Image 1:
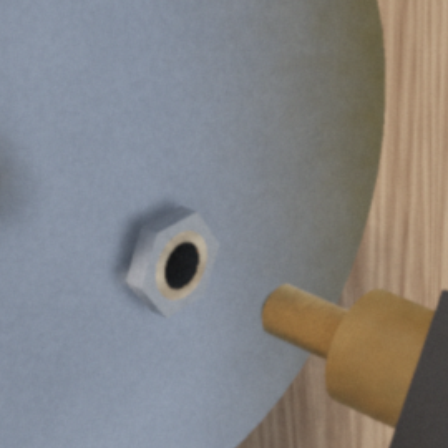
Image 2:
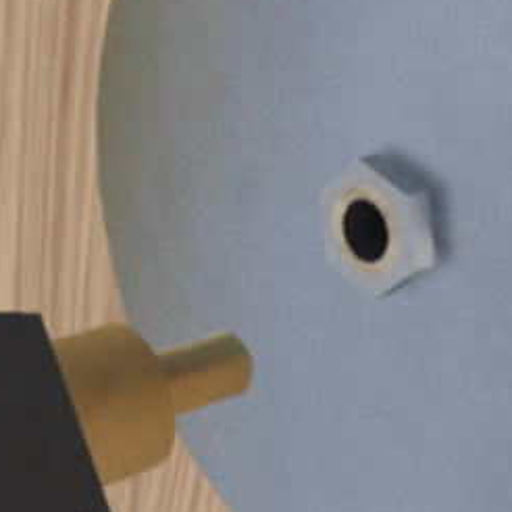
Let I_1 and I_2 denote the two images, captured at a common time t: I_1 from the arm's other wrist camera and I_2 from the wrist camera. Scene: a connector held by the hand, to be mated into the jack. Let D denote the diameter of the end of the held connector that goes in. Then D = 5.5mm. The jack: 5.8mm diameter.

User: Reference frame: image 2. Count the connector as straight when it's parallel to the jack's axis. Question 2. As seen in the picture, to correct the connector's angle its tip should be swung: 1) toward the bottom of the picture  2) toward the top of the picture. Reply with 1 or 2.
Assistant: 2
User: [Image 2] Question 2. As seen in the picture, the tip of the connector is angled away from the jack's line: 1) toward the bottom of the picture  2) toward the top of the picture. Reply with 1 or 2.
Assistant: 1
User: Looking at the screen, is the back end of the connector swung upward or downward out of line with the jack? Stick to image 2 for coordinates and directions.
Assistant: upward
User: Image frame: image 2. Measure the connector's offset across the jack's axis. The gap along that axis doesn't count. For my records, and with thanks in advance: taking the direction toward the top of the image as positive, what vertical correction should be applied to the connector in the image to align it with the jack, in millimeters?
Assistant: +7 mm
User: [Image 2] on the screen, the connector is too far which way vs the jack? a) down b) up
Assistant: a
